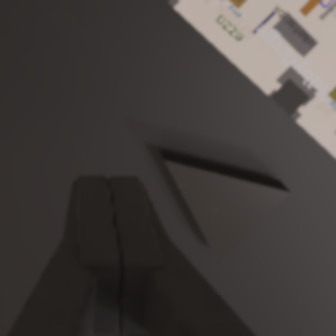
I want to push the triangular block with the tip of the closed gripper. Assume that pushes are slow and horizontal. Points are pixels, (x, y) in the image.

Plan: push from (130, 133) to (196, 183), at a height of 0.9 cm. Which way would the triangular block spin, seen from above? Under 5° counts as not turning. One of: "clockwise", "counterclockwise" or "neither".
neither
